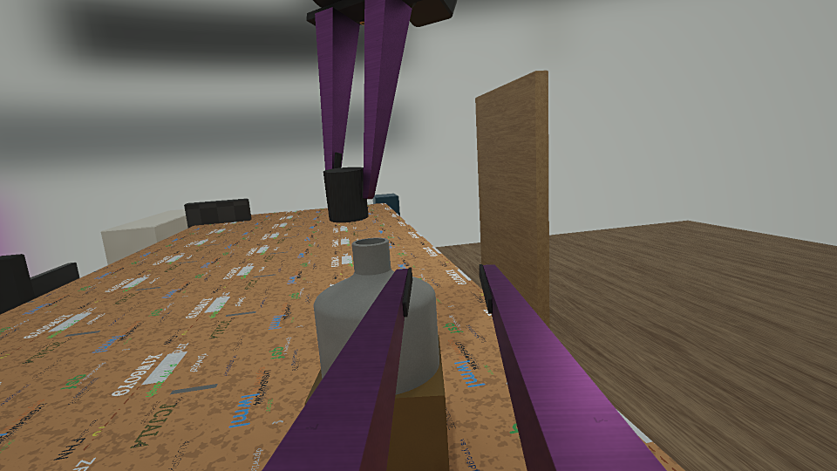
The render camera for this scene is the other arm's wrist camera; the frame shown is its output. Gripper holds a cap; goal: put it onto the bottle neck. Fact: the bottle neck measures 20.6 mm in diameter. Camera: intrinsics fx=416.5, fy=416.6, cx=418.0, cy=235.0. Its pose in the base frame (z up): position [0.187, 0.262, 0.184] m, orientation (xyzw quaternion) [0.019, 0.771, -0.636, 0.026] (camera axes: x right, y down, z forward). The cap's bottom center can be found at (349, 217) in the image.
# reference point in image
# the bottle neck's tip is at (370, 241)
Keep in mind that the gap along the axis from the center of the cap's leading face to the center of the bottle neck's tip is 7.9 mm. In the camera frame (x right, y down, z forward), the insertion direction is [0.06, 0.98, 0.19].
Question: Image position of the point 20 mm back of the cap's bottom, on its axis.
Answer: (345, 187)

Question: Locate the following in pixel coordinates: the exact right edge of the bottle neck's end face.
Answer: (387, 239)

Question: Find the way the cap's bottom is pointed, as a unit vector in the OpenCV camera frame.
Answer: [0.06, 0.96, 0.28]

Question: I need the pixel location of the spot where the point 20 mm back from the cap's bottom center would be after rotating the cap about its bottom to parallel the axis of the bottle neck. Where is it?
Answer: (346, 187)

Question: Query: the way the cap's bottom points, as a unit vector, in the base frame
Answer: [0.00, -0.09, -1.00]

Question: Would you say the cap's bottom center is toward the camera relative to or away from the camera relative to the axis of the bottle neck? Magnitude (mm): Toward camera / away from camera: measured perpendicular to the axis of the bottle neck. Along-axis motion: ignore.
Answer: Can't tell exactly from this view: somewhere between 35 mm away and 47 mm away. A closer look or another angle would help.

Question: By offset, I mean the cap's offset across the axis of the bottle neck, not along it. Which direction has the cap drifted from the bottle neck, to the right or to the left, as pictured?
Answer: It has drifted to the left.

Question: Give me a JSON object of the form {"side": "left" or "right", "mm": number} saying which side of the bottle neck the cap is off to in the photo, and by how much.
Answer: {"side": "left", "mm": 11}

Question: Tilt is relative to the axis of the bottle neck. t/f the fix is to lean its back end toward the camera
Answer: false

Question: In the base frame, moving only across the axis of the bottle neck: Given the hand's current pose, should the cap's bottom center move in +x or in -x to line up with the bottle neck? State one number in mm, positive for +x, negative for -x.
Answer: -18

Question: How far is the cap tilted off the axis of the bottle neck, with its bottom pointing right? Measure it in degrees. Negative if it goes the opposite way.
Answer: 1

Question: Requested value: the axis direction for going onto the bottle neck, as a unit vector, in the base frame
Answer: [0.00, 0.00, -1.00]
